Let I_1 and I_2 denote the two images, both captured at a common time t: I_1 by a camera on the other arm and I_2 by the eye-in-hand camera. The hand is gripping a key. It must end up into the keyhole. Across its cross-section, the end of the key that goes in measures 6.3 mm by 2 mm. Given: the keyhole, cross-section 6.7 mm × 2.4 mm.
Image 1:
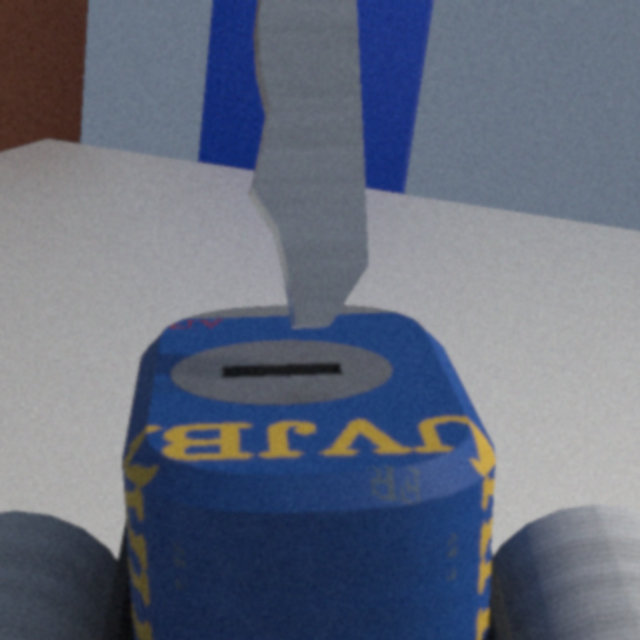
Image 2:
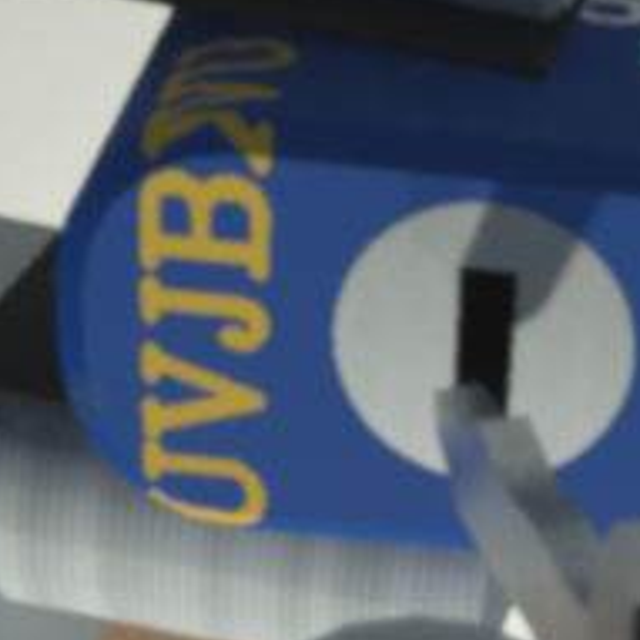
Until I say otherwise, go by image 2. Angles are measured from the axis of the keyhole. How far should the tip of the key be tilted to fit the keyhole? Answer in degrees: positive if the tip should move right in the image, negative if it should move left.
+19.5°

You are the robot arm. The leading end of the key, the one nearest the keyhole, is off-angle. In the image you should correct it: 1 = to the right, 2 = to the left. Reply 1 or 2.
1

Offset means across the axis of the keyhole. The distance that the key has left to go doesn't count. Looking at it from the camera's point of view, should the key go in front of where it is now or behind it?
front

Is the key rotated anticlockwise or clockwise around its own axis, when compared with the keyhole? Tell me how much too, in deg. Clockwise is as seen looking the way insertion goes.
Anticlockwise, 6.7°
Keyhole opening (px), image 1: (281, 371)
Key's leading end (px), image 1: (311, 326)
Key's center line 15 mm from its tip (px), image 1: (296, 39)
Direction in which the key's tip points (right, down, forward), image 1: [0.06, 0.99, 0.12]
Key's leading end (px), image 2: (458, 407)
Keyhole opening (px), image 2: (484, 345)
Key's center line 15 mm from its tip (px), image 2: (567, 581)
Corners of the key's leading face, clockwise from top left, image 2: (432, 390), (480, 382), (482, 424), (435, 432)
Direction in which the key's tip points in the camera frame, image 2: [-0.35, -0.55, 0.76]
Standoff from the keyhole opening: 3 mm
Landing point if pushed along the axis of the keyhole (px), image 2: (463, 379)
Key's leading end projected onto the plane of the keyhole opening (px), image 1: (311, 374)

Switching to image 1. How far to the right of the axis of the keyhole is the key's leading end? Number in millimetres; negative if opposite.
2
